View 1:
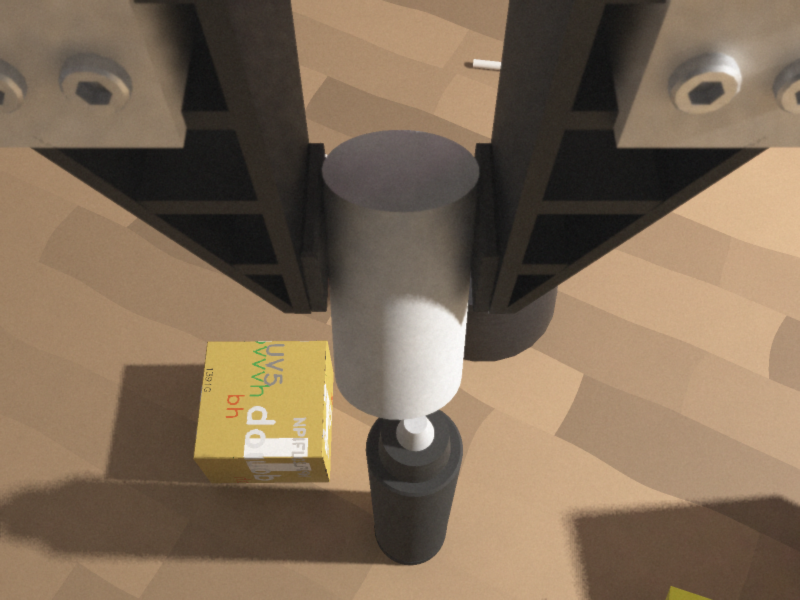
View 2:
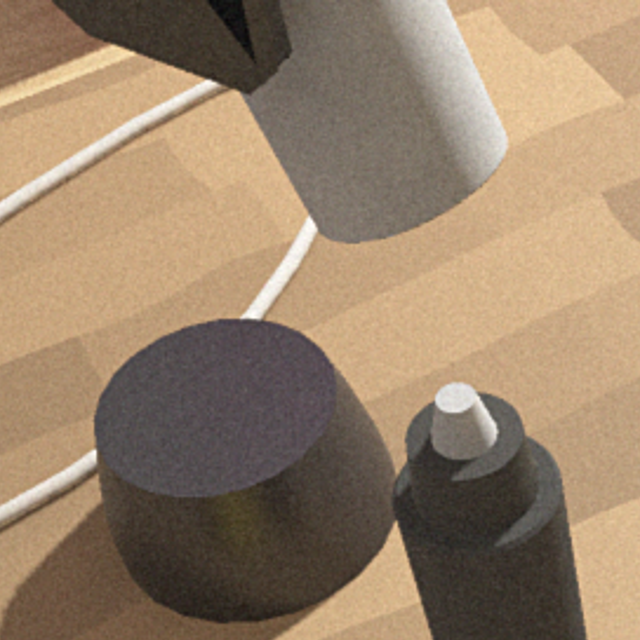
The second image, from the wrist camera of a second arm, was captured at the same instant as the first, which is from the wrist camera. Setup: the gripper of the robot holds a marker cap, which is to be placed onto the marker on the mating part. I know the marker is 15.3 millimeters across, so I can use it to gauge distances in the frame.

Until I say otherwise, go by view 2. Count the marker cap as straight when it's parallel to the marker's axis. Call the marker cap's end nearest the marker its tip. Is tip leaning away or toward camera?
toward

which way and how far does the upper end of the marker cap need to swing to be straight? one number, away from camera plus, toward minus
-15.1°

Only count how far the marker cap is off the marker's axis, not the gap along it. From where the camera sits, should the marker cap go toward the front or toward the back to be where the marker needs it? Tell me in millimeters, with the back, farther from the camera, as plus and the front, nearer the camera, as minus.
+5.2 mm

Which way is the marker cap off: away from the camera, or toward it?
toward

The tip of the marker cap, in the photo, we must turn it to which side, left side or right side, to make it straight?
left
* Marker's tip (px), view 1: [415, 422]
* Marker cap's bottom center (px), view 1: [398, 372]
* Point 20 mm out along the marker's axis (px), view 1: [417, 382]
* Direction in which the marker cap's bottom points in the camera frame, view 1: [-0.01, 0.76, 0.65]
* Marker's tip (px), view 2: [455, 397]
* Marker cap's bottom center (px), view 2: [412, 183]
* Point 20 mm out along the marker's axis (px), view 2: [423, 258]
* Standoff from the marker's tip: 33.2 mm
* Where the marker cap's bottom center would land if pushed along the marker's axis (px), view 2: [468, 429]
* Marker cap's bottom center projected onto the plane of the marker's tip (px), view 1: [398, 442]
